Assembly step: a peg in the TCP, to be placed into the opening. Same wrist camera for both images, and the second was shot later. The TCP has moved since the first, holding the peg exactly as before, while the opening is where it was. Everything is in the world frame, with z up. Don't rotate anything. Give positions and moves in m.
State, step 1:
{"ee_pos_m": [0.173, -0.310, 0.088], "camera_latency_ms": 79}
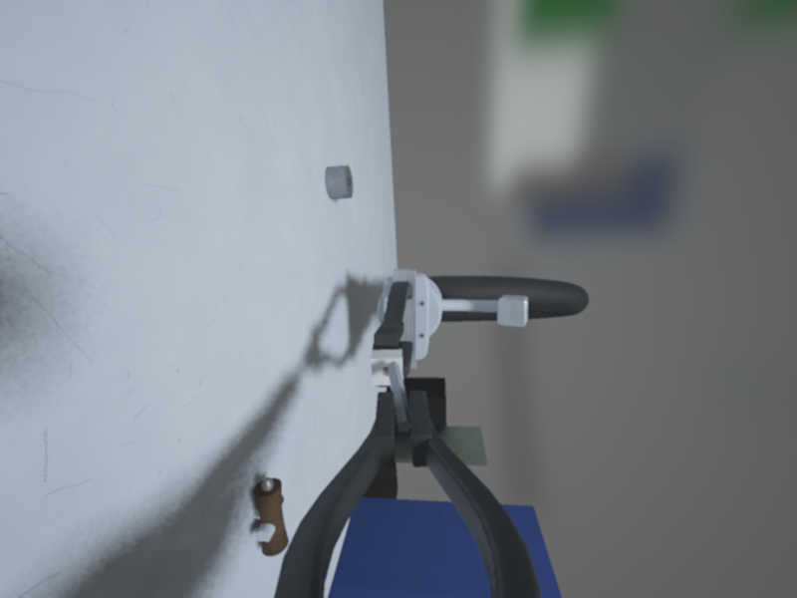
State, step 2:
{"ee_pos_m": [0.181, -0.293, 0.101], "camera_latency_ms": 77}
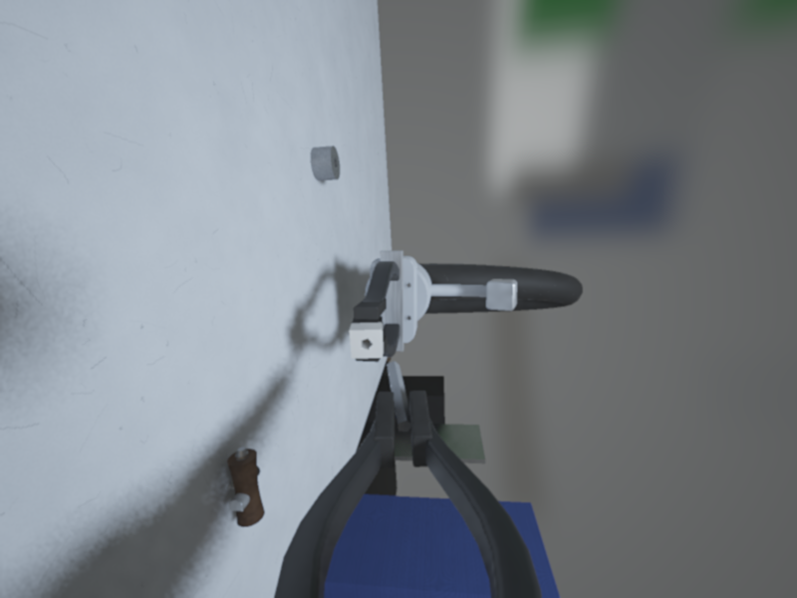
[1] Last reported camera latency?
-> 77 ms

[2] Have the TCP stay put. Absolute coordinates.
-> [0.181, -0.293, 0.101]
